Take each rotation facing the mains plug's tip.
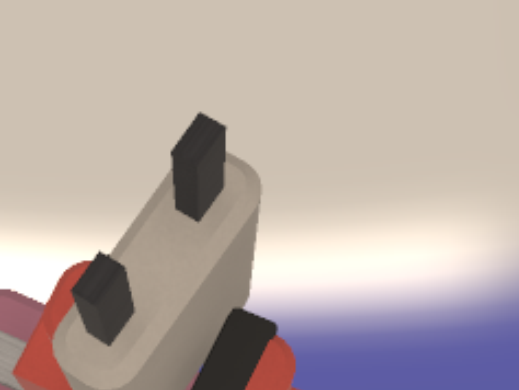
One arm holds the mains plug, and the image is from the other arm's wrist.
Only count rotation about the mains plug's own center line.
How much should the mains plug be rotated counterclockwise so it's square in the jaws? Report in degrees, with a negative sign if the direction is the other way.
9
